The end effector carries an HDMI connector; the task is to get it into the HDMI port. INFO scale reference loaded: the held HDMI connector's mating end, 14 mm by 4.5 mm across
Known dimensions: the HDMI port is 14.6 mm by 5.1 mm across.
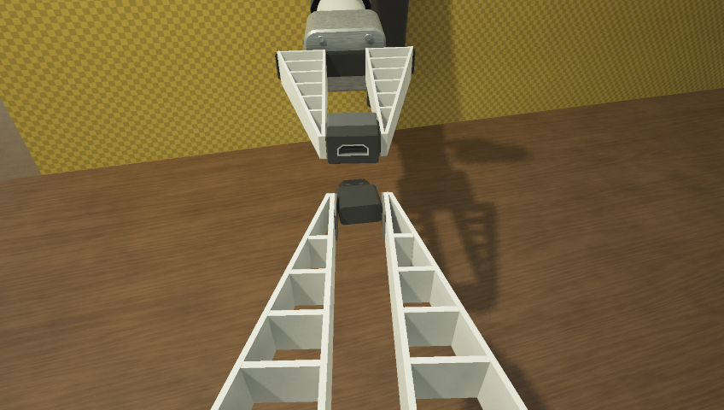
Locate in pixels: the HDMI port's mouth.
[352, 150]

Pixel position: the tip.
[353, 183]

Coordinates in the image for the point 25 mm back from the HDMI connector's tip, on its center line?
[360, 213]

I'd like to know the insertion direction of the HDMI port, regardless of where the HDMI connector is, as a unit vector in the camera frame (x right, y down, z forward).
[-0.02, -0.63, 0.77]

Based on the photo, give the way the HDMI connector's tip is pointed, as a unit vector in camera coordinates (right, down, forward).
[-0.13, -0.53, 0.84]

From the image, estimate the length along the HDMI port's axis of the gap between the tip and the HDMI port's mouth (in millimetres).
24.8 mm

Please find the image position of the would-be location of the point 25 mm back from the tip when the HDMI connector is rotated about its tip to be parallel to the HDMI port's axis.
[354, 219]

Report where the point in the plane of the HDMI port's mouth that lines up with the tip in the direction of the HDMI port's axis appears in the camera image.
[353, 154]

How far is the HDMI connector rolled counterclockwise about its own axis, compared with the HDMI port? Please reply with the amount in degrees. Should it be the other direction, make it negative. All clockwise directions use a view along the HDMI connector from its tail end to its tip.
0.0

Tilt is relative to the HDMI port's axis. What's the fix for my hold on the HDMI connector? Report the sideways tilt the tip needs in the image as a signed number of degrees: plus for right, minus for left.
6.4°

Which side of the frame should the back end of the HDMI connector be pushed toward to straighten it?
Left

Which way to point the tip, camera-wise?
Toward the camera.

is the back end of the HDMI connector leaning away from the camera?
no

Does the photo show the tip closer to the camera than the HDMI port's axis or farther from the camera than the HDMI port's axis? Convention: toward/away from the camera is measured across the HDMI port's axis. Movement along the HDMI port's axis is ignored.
farther
